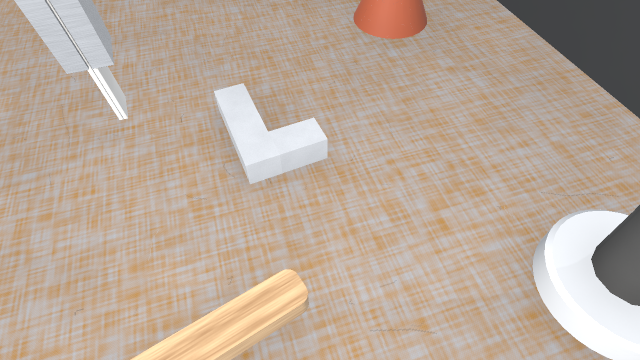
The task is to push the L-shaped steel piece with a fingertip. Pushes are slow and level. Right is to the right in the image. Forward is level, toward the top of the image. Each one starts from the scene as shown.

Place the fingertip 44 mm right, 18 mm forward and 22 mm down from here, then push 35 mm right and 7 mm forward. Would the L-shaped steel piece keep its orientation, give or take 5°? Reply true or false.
false

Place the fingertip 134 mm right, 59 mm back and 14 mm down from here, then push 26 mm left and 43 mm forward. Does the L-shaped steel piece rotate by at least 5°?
No

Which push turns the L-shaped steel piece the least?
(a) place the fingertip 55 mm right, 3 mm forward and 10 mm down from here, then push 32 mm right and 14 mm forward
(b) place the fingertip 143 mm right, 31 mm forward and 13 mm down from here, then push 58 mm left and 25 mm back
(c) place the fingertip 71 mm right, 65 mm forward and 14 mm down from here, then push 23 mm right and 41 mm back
(c)

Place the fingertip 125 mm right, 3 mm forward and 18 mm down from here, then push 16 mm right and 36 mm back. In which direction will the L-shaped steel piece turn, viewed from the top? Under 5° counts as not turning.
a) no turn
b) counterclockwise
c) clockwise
c

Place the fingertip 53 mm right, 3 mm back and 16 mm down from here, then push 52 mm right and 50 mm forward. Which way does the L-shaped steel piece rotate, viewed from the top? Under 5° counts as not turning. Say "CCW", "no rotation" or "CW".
CW

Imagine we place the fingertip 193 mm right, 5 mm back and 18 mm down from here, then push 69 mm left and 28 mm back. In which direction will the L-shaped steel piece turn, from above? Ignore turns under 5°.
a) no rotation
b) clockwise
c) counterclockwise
b

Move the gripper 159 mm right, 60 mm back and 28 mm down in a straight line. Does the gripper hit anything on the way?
Yes.
